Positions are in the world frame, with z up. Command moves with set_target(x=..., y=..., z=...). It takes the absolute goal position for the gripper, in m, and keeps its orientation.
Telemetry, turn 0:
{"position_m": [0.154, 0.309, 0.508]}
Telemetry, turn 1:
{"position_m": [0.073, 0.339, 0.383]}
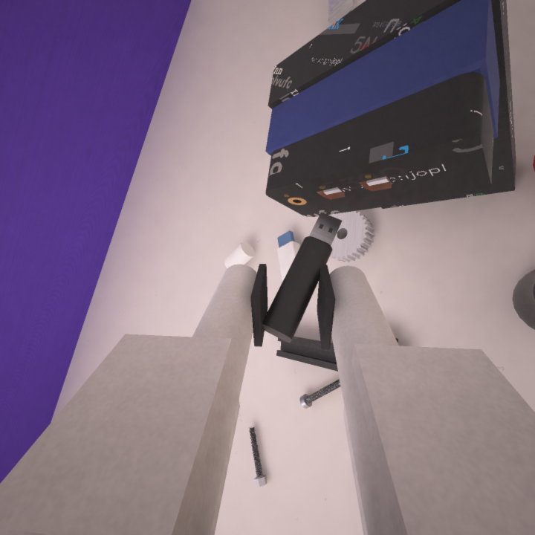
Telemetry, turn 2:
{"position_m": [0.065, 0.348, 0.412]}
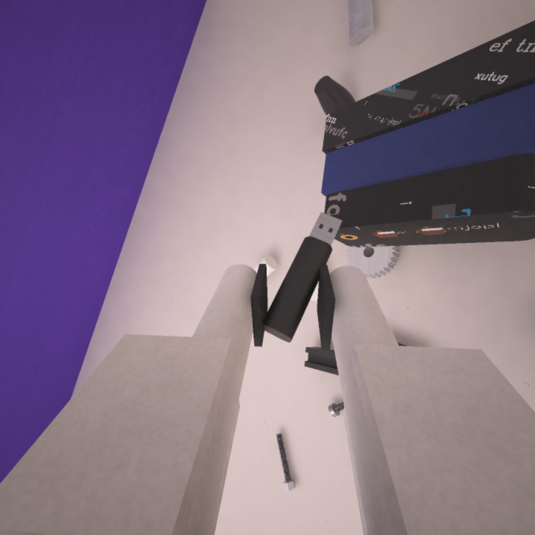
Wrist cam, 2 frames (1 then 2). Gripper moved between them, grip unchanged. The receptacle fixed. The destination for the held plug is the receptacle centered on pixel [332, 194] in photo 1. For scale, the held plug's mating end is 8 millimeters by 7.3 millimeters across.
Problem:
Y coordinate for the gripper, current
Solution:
0.348 m
